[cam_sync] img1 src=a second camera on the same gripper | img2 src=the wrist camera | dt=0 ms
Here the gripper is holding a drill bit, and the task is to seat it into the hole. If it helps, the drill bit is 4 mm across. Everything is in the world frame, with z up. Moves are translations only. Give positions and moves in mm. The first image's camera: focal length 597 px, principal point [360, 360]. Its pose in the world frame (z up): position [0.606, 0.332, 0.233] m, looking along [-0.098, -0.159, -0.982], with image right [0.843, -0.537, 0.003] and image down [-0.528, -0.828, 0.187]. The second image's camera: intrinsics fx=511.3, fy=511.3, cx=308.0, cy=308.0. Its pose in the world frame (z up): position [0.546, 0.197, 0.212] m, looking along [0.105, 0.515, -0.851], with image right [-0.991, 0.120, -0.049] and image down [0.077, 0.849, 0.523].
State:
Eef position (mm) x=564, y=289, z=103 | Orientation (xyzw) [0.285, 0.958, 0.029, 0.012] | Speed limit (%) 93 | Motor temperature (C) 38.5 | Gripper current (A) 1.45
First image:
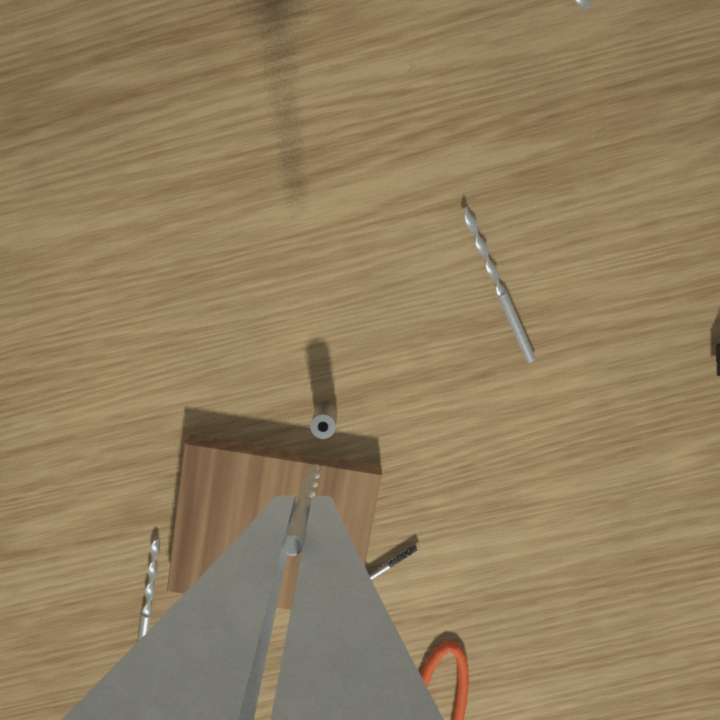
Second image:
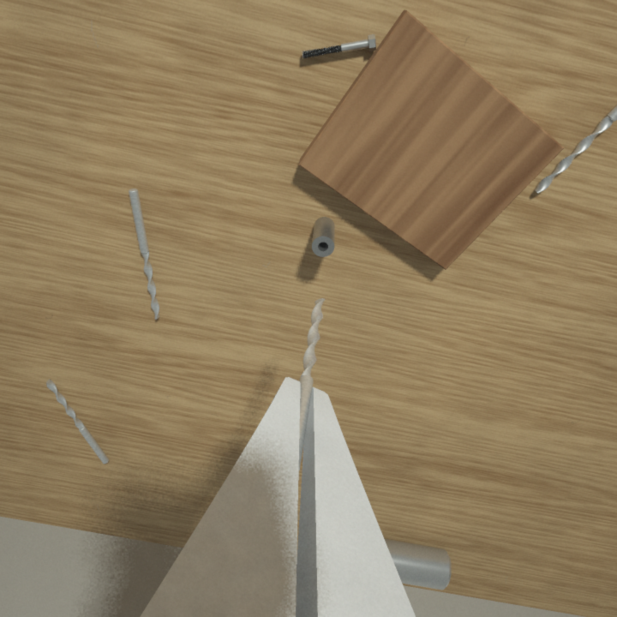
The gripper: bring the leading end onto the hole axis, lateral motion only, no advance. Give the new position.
x=564, y=289, z=103
